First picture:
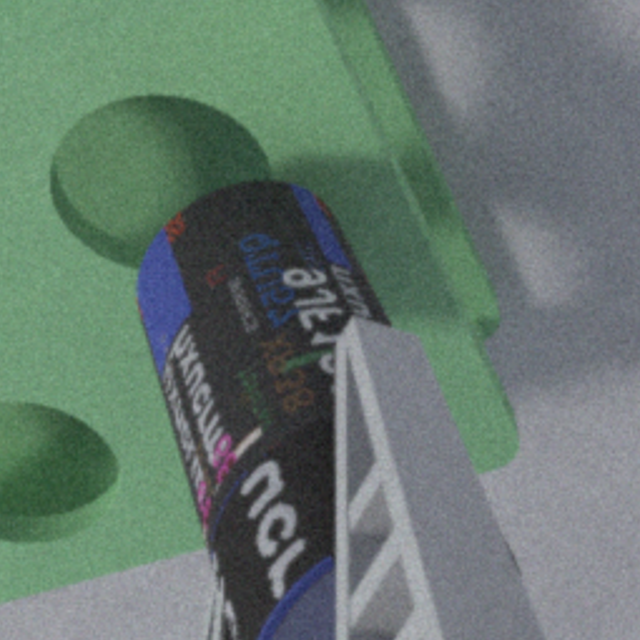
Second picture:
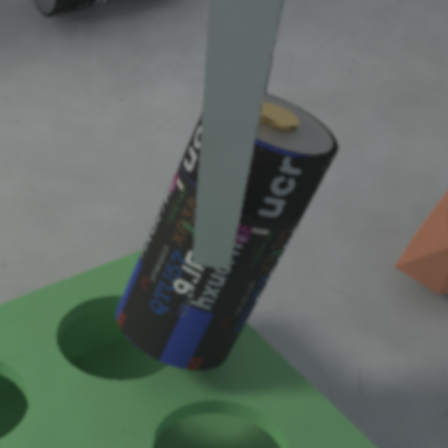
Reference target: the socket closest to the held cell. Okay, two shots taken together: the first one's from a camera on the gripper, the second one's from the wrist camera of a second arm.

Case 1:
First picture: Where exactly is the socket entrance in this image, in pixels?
[161, 186]
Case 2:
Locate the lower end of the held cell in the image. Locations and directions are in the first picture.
[241, 270]
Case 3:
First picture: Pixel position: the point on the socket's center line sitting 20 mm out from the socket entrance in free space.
[142, 313]
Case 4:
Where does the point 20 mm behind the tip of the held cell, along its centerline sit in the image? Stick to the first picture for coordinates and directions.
[290, 392]
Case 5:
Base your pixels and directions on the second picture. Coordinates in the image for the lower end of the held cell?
[172, 332]
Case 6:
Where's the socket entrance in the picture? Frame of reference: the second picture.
[118, 336]
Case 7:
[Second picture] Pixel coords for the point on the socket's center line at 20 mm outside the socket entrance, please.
[123, 265]
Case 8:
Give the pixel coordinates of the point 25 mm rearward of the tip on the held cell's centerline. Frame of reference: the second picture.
[219, 234]
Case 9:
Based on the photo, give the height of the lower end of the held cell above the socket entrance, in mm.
6.3
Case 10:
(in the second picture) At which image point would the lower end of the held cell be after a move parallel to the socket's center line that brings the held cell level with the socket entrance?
[169, 354]
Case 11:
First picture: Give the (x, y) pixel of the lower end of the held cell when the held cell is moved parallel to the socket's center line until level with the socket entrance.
[243, 232]
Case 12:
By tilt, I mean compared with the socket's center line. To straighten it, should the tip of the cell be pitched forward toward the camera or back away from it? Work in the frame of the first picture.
The tip should be pitched forward toward the camera.
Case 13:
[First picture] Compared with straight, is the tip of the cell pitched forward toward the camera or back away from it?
The tip is pitched back away from the camera.
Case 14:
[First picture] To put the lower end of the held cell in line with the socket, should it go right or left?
left
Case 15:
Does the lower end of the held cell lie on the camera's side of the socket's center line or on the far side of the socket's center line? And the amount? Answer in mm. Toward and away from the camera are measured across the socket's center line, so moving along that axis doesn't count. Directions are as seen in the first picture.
6.1 mm to the far side
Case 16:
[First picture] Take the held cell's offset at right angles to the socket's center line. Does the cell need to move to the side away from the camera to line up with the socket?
No
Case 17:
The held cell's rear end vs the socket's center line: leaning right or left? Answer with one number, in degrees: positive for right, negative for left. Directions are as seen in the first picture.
18
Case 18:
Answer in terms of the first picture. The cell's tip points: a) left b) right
a
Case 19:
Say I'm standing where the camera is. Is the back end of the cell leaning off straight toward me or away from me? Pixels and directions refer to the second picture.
Away
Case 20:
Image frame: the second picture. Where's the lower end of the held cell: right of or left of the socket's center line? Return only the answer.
right
